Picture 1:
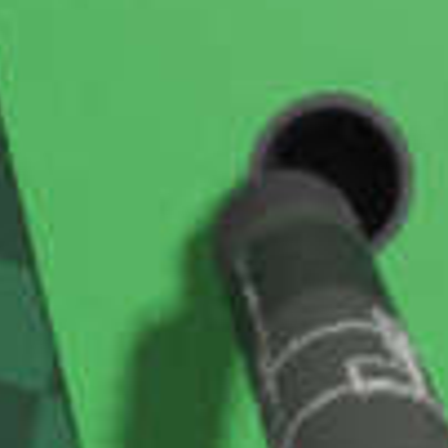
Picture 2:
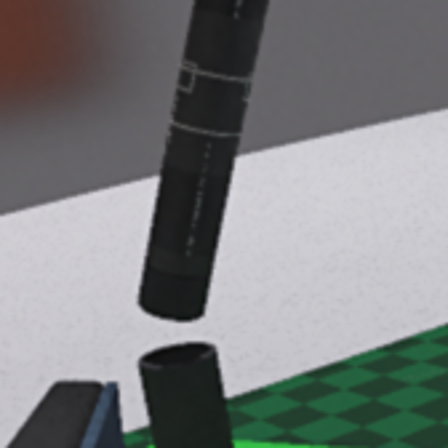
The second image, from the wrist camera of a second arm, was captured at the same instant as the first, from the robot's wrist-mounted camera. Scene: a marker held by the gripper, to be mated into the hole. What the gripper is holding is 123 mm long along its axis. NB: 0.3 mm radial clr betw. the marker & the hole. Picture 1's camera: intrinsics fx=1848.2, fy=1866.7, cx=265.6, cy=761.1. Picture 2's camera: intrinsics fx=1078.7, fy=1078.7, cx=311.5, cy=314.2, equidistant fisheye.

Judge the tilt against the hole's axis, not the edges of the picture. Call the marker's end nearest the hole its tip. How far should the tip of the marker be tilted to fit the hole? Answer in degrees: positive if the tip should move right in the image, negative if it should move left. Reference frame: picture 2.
+20°
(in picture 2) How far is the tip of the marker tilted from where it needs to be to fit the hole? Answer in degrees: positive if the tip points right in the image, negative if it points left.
-20°
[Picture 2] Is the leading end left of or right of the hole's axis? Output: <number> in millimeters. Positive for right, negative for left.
0.3
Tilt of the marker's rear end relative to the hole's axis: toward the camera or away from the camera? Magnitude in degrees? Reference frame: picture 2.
toward, 6°
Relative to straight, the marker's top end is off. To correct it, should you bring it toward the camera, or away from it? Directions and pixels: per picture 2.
away
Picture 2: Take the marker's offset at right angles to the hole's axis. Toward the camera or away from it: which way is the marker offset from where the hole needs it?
Toward
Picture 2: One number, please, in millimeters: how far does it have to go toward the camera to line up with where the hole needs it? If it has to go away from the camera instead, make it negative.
-8.1 mm
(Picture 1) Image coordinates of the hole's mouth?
(330, 182)
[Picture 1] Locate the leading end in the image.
(284, 241)
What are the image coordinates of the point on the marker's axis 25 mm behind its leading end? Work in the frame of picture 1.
(314, 322)
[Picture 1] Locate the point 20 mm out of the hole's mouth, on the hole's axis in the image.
(323, 185)
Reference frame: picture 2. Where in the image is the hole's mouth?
(176, 353)
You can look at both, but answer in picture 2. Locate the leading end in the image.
(170, 311)
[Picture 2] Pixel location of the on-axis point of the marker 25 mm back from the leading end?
(188, 215)
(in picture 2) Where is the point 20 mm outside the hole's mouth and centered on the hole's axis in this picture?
(163, 279)
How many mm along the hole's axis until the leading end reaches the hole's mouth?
13.4 mm
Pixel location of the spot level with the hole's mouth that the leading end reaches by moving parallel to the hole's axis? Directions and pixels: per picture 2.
(179, 361)
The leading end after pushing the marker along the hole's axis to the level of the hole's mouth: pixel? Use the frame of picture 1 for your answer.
(290, 235)
